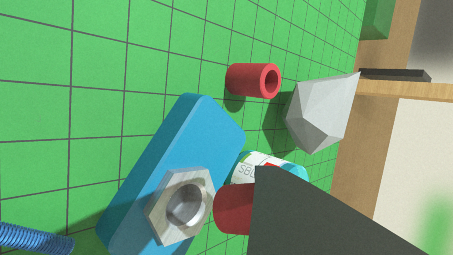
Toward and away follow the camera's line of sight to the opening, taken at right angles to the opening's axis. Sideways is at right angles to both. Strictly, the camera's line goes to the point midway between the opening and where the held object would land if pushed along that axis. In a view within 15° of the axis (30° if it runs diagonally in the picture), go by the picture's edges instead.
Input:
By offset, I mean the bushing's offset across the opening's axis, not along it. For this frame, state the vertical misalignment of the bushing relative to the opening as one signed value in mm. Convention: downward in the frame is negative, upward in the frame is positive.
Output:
+9.4 mm
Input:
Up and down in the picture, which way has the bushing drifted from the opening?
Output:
Up
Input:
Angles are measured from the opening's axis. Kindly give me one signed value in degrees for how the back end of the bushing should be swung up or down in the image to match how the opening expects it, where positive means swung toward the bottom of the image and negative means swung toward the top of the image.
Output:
+22°
